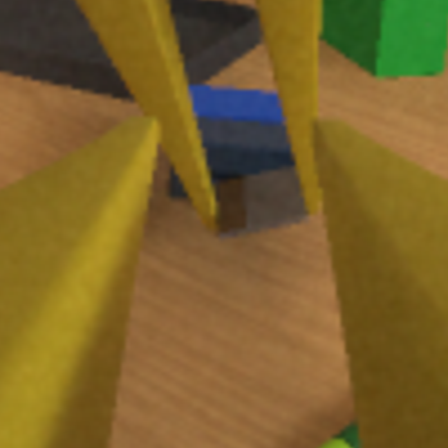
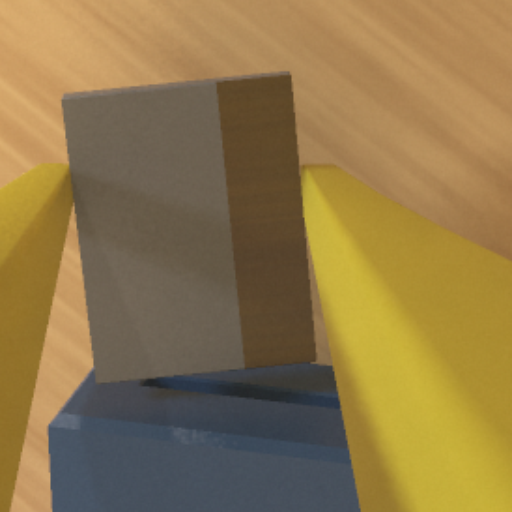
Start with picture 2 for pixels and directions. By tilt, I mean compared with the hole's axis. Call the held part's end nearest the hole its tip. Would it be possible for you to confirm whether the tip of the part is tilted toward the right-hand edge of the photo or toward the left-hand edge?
It is tilted toward the right-hand edge.
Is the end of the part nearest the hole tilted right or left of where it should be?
right
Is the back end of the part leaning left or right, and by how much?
Left, 4°
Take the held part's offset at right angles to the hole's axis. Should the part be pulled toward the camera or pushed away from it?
pushed
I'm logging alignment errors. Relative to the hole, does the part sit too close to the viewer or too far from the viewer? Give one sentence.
It sits too close to the viewer.
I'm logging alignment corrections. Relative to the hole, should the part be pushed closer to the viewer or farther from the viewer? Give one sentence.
It should be pushed farther from the viewer.
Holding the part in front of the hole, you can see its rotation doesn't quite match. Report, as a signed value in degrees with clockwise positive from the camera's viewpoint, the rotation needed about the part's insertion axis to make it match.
+17 degrees
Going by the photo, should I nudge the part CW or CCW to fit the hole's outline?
Nudge it 17° CW.
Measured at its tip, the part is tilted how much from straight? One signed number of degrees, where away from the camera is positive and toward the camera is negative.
-2°
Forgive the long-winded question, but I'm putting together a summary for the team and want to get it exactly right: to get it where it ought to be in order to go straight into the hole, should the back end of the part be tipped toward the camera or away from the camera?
Toward
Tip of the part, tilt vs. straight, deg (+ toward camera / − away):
2°
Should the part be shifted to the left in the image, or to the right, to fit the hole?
It should be shifted to the right.
